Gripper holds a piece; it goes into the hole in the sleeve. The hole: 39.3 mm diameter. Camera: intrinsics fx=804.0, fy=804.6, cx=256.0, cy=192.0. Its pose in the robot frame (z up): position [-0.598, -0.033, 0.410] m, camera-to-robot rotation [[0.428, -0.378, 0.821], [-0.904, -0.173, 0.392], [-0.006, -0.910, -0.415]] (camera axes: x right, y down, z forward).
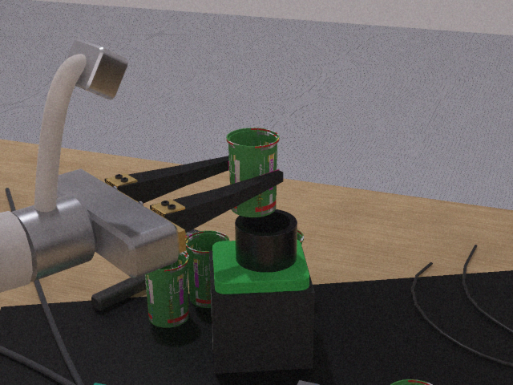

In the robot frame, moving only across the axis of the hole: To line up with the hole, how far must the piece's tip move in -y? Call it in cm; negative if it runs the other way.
1.13

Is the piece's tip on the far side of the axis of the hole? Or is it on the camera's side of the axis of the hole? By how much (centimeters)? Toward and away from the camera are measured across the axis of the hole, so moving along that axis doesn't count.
0.49 cm to the far side

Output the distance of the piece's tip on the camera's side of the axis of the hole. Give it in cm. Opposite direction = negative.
-0.49

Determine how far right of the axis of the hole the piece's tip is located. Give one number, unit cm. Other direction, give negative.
-1.02

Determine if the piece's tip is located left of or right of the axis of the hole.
left

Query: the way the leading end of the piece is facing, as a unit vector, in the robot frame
[0.00, 0.00, -1.00]

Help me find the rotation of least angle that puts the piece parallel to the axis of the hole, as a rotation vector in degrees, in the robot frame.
[0, 0, 0]

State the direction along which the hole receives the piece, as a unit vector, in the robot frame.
[0.00, 0.00, -1.00]

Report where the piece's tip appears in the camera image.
(253, 207)

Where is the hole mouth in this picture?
(266, 221)

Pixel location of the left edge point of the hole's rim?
(242, 221)

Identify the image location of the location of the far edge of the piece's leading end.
(253, 197)

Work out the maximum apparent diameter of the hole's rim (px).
48

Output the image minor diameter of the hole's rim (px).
22

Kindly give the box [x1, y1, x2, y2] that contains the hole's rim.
[242, 211, 290, 232]

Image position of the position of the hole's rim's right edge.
(290, 221)

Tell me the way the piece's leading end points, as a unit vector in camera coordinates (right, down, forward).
[0.01, 0.91, 0.42]

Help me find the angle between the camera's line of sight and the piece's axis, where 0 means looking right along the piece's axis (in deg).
64

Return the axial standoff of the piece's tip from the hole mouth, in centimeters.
1.06

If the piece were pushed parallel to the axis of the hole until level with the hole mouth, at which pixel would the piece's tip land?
(253, 219)

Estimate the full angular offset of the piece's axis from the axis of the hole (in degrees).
0
